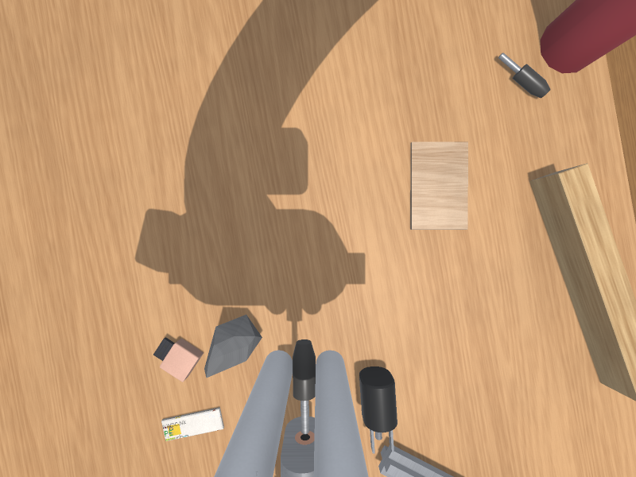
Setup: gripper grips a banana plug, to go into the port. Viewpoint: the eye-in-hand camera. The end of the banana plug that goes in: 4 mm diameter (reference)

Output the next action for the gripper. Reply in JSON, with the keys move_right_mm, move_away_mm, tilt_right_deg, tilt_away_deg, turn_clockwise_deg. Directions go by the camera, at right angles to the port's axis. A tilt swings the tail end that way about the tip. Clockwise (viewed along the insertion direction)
{"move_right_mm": 0.0, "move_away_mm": -0.1, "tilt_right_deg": 1, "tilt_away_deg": 0, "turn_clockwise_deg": 0}
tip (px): (305, 432)
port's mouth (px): (305, 437)
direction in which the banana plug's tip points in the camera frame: [0.02, 1.00, 0.00]
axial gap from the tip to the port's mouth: 2 mm
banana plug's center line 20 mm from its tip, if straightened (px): (305, 390)
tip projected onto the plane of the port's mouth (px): (305, 437)
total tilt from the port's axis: 1°
